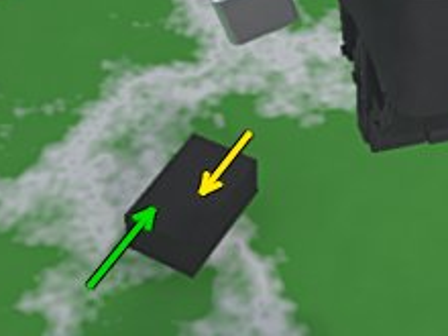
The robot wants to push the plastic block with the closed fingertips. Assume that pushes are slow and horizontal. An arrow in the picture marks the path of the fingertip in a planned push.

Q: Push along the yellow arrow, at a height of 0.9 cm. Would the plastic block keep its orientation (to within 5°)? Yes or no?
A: Yes
